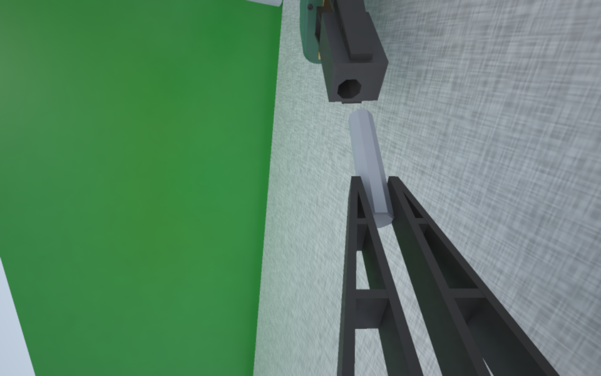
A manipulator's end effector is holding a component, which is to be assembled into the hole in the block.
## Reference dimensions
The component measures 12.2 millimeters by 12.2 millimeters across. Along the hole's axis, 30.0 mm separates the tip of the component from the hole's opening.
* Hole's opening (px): (349, 89)
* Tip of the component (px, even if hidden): (360, 117)
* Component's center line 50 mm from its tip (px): (373, 192)
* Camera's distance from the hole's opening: 19.8 cm
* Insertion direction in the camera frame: [-0.08, -0.83, 0.56]
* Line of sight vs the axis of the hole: 40 deg
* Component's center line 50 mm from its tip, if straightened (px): (380, 195)
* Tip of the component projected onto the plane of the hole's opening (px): (350, 82)

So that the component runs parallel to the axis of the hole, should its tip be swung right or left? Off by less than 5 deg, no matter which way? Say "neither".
neither

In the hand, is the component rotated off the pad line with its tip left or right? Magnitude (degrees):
Right, 1 deg

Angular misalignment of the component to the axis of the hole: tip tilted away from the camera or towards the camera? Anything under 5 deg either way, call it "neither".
neither

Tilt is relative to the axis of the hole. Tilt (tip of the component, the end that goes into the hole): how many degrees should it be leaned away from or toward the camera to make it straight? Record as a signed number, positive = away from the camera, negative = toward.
-4°

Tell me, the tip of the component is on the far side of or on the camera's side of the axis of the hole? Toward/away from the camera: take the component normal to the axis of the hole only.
Camera's side

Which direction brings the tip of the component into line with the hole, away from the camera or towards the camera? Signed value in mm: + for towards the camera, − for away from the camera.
-4.7
